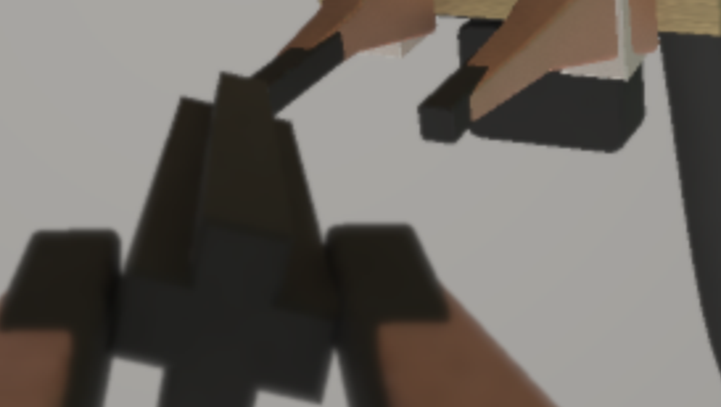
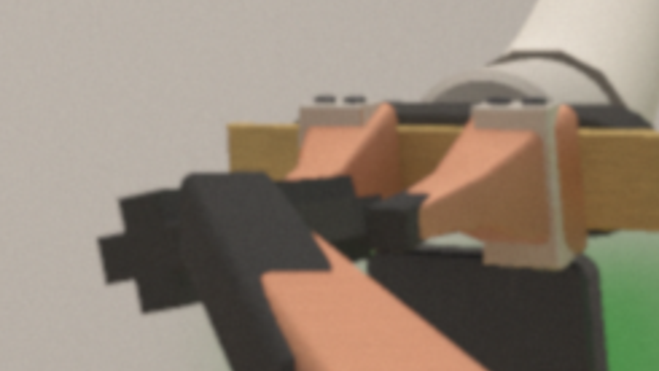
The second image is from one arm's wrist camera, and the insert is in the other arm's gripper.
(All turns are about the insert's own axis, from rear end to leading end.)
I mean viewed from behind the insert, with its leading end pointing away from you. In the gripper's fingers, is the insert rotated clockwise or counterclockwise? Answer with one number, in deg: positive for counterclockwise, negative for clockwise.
-14
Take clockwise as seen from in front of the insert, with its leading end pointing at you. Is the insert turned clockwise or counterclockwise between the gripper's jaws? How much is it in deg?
14° counterclockwise
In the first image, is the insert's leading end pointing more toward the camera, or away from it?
Away
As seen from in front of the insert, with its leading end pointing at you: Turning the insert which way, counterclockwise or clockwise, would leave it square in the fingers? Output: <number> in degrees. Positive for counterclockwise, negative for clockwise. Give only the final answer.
-14
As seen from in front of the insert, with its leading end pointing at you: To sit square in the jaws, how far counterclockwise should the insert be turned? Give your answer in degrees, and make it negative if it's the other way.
-14
